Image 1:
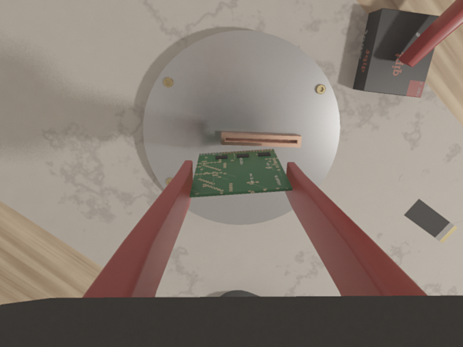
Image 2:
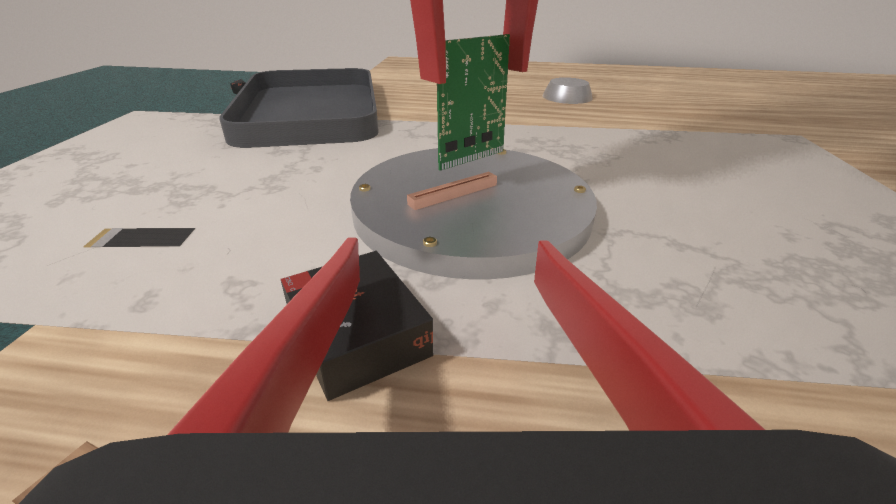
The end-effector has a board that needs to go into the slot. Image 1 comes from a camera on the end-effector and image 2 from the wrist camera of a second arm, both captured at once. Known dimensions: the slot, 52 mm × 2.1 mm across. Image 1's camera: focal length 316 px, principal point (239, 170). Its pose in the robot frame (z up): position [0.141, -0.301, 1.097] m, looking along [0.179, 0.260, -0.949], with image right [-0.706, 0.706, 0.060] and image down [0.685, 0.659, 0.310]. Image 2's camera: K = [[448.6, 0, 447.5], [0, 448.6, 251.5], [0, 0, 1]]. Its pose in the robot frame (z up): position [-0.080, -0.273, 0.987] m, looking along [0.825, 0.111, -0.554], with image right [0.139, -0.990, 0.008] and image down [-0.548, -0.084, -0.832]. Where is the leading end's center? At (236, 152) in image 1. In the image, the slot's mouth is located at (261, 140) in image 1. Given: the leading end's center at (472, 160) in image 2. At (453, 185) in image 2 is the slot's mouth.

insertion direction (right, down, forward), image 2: [-0.01, 0.83, 0.55]

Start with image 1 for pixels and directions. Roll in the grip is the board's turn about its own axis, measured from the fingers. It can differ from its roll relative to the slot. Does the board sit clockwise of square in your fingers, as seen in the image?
No

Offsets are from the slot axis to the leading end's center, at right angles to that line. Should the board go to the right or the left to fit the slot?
It should go to the right.

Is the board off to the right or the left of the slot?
It's off to the left.

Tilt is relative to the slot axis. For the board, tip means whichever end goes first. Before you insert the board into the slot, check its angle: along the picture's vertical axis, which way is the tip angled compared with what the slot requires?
Up
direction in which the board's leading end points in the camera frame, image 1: [-0.04, -0.36, 0.93]
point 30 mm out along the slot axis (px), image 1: (267, 151)

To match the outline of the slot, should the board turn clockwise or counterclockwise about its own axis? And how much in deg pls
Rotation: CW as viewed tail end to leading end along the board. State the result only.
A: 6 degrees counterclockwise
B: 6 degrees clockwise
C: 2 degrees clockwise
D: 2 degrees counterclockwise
B
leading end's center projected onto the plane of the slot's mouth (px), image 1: (236, 149)
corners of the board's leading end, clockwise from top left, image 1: (200, 153), (272, 148), (272, 150), (200, 155)

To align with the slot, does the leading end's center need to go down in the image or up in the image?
up

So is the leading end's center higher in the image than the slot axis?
no
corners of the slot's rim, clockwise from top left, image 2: (414, 195), (487, 174), (490, 175), (416, 196)
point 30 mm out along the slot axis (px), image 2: (454, 134)
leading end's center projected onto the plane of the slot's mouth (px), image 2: (471, 174)
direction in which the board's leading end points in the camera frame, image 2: [0.01, 0.86, 0.51]
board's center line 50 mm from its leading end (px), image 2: (474, 71)

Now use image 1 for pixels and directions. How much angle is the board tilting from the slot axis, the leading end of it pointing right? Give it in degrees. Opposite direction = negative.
1

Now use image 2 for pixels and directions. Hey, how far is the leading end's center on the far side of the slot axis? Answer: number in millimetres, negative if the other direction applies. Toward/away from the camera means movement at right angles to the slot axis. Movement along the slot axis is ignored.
16.3

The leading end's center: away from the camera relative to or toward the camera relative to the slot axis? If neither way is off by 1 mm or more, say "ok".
away
